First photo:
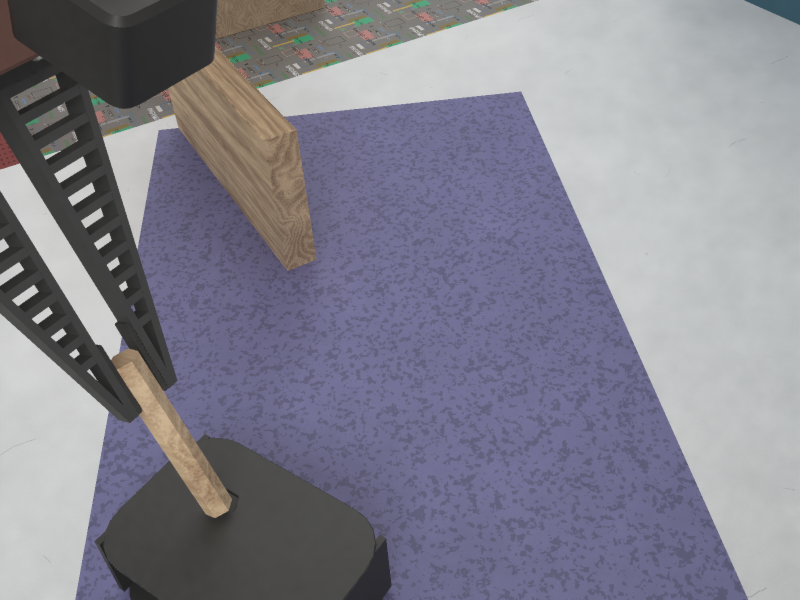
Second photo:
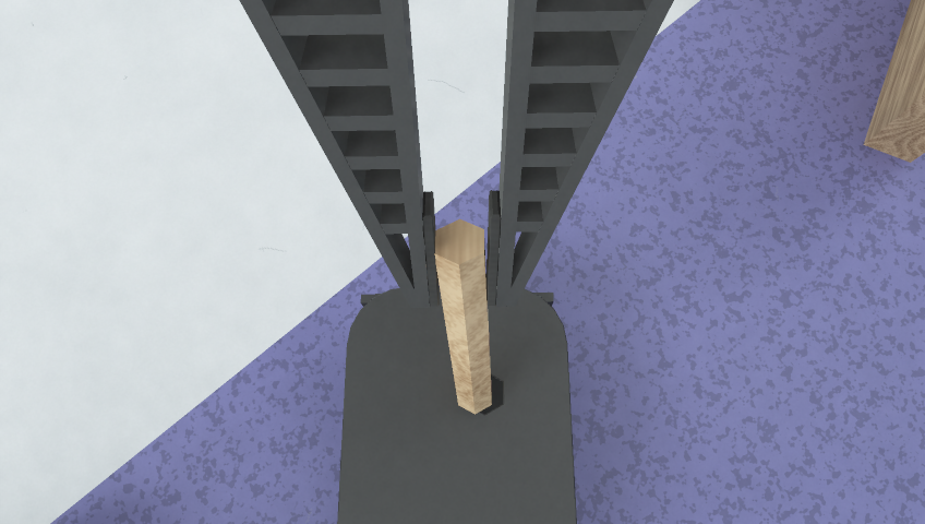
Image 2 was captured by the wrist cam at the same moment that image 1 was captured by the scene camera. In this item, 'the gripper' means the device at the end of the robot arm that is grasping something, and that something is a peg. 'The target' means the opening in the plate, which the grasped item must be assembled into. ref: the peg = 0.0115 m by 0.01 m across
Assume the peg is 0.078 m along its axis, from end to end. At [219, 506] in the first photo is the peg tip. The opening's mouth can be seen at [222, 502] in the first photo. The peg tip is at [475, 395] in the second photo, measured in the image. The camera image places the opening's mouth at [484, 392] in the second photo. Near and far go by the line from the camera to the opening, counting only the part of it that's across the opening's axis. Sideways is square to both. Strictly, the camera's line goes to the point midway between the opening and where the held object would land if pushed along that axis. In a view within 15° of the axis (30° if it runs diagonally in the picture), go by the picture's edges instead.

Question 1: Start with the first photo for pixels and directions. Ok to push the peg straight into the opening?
No. Tilt the peg's rear end 11° to the right and 14° nearer to the camera, pivoting on its tip. Move the peg 2 mm to the right and 3 mm further from the camera. Then guide it straight in.
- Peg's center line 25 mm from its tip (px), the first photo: [190, 463]
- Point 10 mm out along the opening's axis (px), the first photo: [217, 487]
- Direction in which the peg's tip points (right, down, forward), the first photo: [0.32, 0.78, 0.53]
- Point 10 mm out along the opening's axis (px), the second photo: [484, 388]
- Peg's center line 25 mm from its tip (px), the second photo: [471, 358]
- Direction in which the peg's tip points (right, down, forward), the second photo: [0.06, 0.57, 0.82]
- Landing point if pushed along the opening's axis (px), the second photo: [475, 396]
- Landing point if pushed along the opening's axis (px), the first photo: [219, 509]
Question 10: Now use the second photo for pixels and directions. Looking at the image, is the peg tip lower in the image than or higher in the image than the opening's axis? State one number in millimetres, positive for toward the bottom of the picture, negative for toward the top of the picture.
1
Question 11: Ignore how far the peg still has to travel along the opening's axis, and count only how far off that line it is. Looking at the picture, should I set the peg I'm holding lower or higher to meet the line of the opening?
higher
